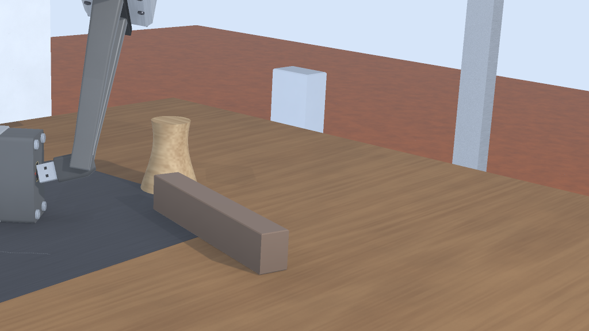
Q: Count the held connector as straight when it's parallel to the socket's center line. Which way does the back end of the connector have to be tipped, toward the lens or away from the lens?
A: Toward the lens

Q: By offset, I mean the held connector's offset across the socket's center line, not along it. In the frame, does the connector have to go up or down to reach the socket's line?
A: It has to go up in the frame.

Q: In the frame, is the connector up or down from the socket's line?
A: It's down from the line in the frame.

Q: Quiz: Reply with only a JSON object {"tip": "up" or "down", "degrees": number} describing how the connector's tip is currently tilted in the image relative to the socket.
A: {"tip": "down", "degrees": 15}

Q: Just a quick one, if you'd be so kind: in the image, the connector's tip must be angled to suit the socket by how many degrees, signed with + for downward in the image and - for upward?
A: -15°
